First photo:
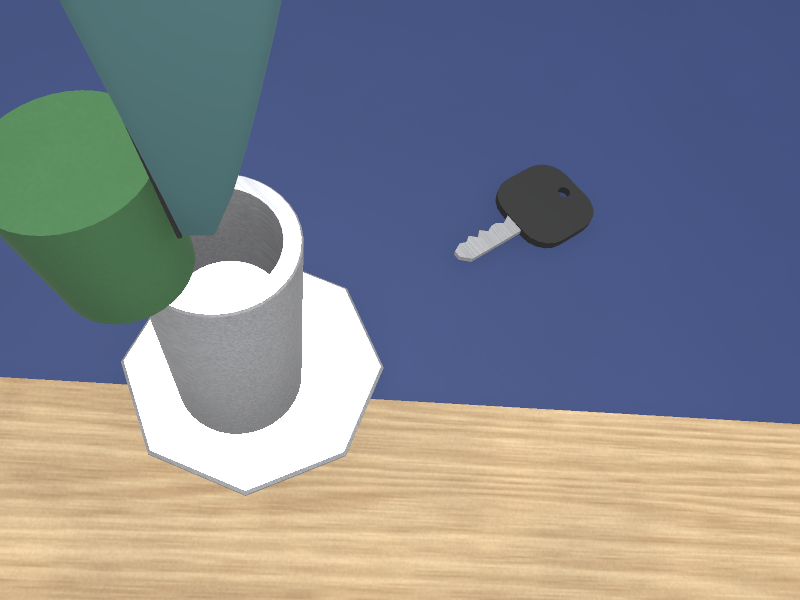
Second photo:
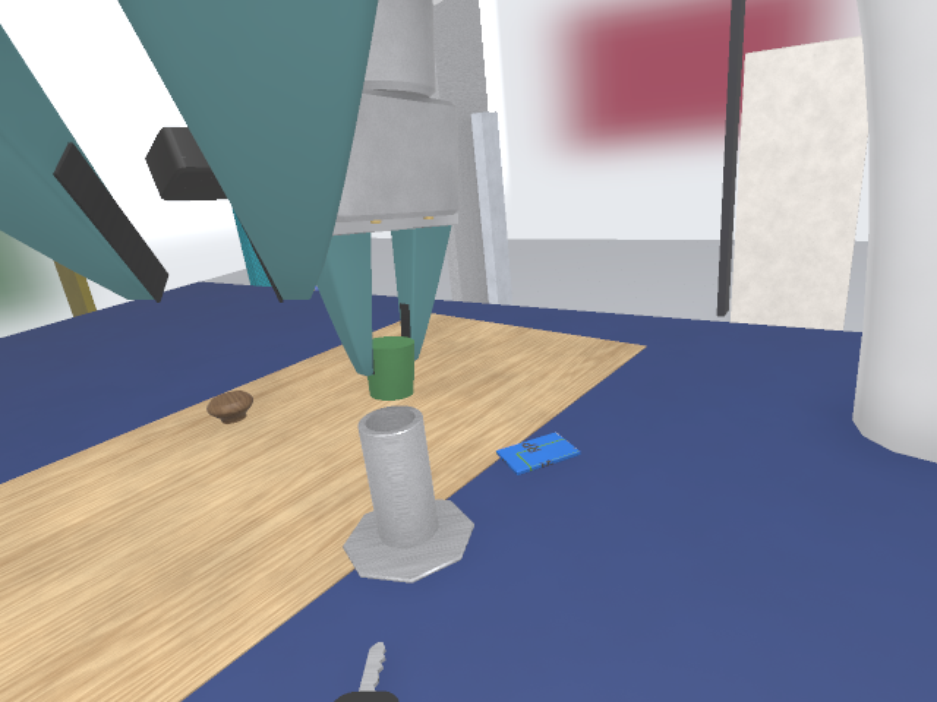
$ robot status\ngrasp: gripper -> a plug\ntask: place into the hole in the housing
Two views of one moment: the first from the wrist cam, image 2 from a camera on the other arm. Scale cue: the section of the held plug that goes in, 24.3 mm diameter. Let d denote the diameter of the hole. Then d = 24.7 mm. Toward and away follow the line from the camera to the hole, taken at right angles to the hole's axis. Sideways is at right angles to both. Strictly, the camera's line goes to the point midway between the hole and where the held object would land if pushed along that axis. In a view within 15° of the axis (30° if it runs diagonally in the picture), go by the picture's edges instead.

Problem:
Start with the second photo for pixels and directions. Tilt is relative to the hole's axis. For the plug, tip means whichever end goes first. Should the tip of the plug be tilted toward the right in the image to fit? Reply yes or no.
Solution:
yes
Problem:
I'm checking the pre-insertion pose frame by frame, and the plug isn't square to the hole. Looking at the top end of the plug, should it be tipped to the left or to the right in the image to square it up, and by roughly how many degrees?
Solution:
To the left, about 6°
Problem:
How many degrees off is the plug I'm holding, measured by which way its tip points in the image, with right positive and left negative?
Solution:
-6°
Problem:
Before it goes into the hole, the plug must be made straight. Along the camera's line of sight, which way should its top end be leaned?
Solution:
Toward the camera
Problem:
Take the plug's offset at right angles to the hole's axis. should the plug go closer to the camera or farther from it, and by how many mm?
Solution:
closer to the camera, 16.5 mm
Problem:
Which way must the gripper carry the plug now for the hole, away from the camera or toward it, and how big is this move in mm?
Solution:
Toward the camera, 16.5 mm.
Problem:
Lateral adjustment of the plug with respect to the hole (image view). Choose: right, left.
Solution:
Left
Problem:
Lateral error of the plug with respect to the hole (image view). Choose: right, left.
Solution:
Right
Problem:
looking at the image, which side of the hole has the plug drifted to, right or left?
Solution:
right
